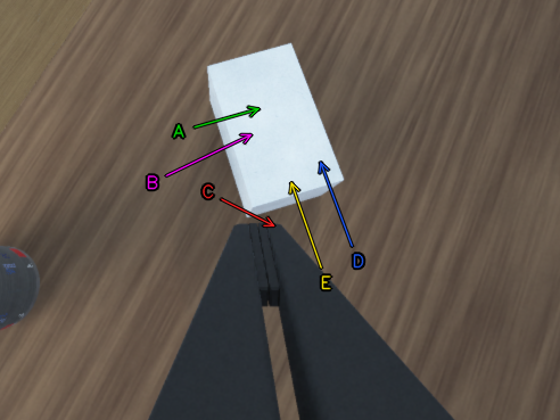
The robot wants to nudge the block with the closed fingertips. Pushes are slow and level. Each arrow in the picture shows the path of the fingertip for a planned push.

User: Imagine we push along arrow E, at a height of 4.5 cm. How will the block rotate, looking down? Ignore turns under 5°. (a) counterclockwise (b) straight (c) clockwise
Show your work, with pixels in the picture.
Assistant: The push goes from (321, 268) to (291, 183).
In the picture, it goes mostly up.
The center of mass is at (267, 134). Projected to the push's height, it's at (271, 125).
The push's line passes through the center of mass.
Pushing up, through the center of mass, slides it with almost no turn.
Answer: b
